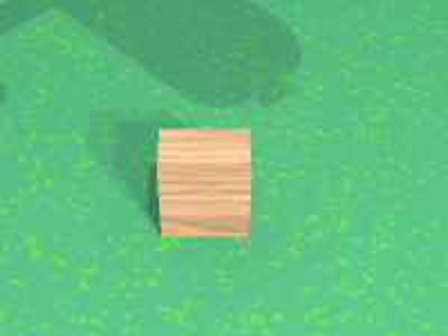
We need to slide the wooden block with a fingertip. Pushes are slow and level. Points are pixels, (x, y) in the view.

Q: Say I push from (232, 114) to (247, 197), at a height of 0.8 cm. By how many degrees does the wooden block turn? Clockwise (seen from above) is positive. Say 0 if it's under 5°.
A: 47
